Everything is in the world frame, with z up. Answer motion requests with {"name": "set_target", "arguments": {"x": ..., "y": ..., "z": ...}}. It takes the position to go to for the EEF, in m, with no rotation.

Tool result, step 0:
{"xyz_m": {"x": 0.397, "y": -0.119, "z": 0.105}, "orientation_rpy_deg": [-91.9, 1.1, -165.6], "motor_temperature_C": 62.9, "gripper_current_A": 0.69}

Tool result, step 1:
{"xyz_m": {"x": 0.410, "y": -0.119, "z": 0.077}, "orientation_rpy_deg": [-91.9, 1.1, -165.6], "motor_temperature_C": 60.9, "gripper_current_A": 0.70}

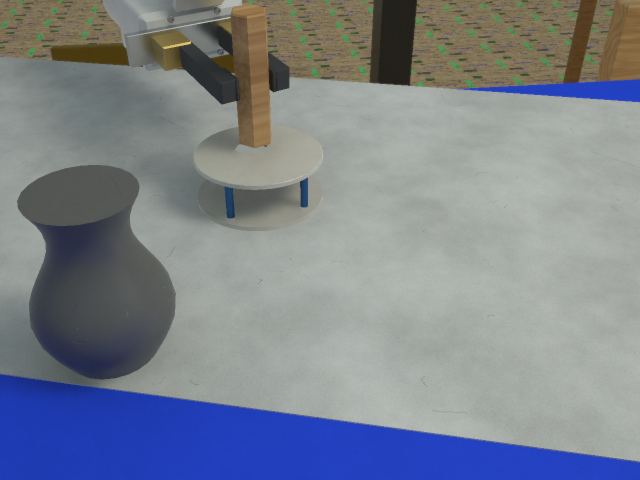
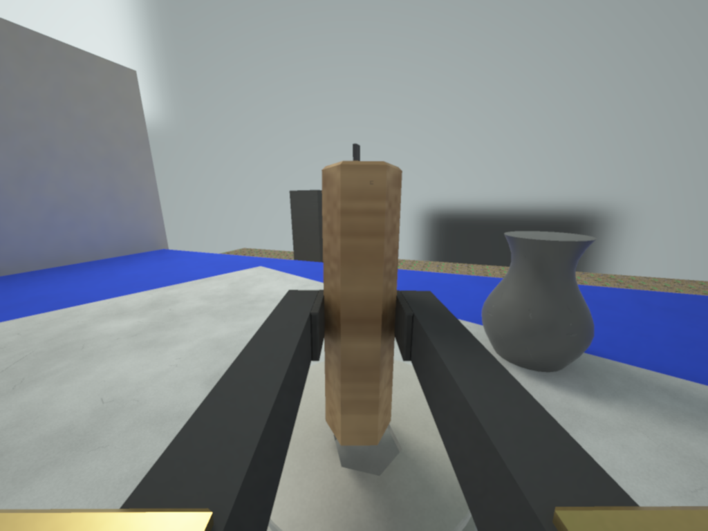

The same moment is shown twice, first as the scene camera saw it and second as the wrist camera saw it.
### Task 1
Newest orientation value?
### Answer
[-91.9, 1.1, -165.6]
